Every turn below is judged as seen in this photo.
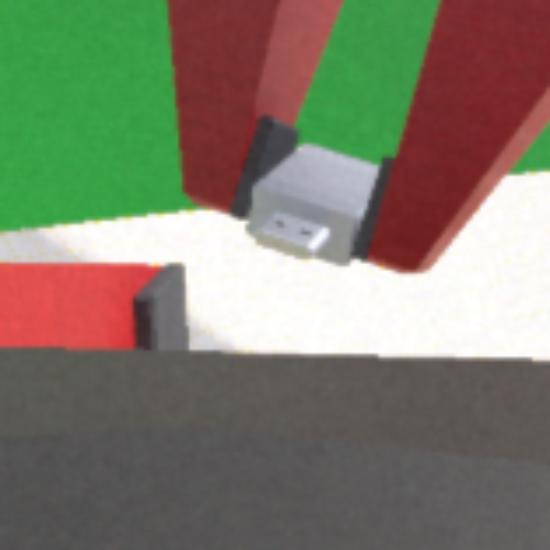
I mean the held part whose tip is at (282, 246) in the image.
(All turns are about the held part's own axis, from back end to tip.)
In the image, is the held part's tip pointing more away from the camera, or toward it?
toward

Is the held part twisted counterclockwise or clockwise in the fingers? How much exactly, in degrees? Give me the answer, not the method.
counterclockwise, 1°
